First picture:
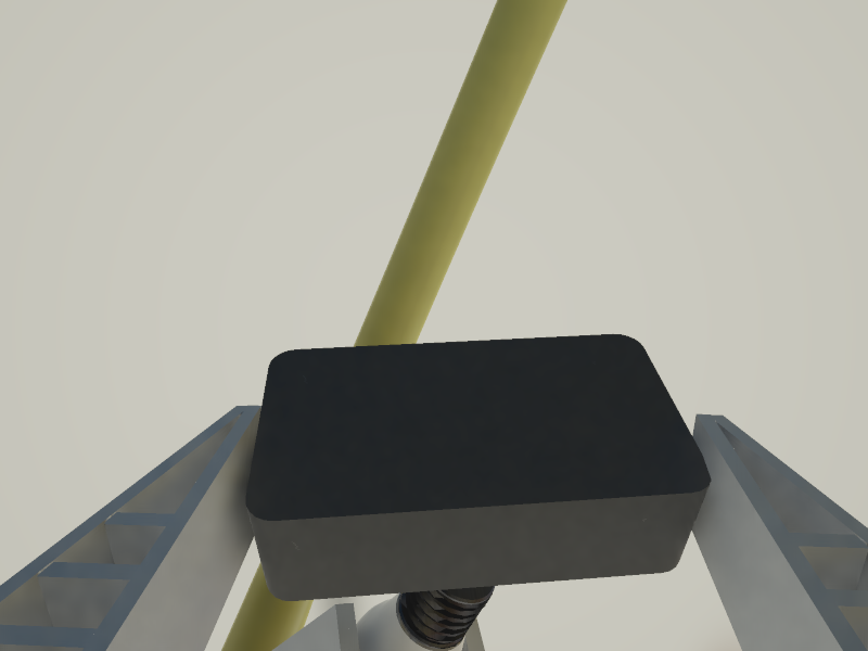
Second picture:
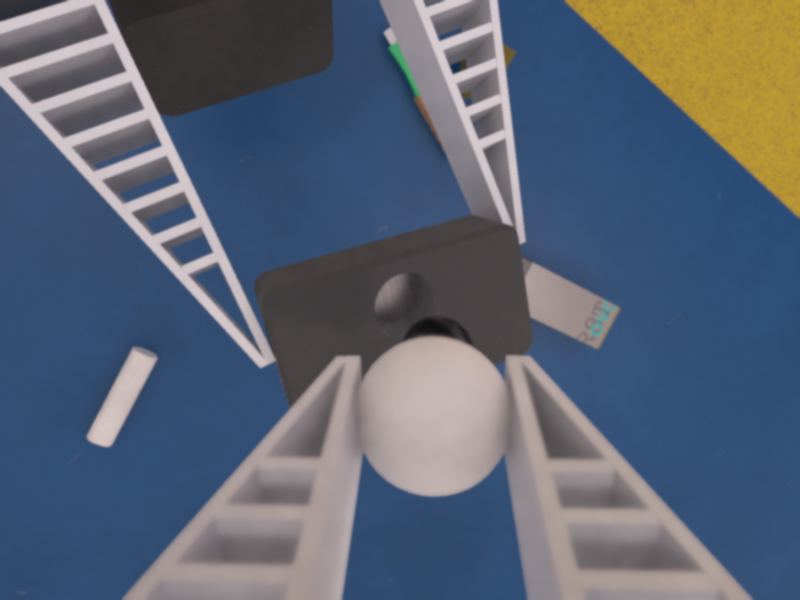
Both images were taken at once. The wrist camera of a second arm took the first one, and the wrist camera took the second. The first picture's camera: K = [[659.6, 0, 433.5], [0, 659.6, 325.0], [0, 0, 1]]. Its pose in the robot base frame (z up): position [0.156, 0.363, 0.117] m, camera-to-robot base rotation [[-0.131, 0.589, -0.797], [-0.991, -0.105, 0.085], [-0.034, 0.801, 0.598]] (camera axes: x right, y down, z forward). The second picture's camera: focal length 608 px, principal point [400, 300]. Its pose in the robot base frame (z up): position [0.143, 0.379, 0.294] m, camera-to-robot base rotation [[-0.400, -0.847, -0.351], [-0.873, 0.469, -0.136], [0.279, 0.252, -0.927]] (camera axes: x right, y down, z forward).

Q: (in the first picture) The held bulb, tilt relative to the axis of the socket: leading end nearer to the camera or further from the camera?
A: further

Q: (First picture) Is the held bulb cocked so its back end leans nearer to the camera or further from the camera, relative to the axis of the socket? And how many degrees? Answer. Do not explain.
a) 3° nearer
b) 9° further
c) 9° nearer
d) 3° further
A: c

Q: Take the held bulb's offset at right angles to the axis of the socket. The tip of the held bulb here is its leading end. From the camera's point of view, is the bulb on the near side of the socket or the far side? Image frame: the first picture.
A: The far side.

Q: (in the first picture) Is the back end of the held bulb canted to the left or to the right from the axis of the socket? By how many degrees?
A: 21° left

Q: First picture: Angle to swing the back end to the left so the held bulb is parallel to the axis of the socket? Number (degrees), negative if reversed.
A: -21

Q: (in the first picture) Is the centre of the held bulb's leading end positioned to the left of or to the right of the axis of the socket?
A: left

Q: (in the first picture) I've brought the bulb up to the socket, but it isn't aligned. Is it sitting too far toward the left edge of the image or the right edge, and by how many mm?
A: The left edge, 1.3 mm
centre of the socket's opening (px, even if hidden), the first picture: [473, 520]
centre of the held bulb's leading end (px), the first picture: [461, 567]
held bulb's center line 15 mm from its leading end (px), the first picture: [424, 626]
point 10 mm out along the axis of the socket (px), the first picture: [470, 564]
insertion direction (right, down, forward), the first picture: [0.01, -0.80, -0.60]
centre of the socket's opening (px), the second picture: [408, 306]
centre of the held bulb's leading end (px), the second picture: [437, 348]
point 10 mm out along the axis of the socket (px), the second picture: [426, 321]
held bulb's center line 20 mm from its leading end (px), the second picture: [434, 399]
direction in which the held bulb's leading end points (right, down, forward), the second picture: [0.08, -0.26, 0.96]
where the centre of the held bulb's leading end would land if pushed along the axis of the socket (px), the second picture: [408, 322]
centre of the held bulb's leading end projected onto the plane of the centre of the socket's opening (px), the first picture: [464, 501]

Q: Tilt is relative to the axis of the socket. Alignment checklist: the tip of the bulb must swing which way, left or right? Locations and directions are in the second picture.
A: left
